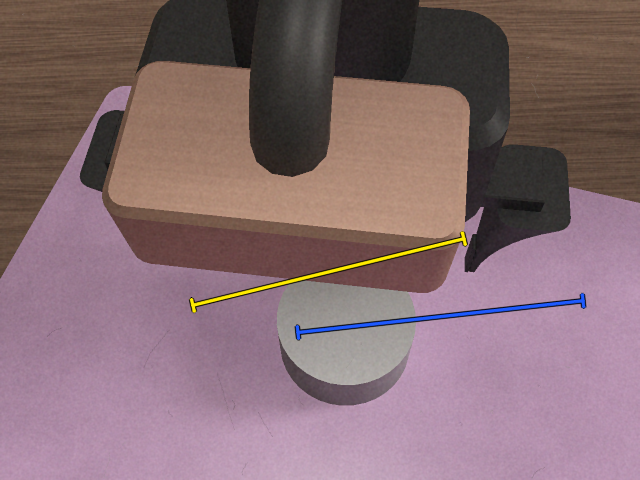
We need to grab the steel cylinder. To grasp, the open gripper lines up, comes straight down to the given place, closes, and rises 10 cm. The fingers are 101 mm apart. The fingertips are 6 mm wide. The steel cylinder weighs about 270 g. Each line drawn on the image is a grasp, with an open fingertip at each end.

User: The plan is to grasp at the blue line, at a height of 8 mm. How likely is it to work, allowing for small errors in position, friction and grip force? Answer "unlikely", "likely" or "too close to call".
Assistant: unlikely
